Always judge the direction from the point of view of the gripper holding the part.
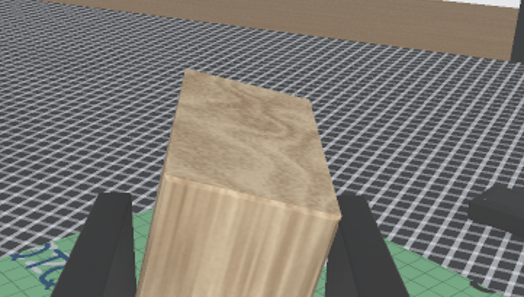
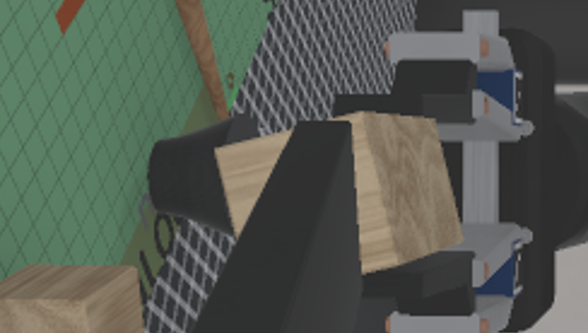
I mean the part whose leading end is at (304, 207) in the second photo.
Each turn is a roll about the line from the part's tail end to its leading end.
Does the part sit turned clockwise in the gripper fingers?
Yes

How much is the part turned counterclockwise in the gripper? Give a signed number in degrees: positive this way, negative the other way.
-14
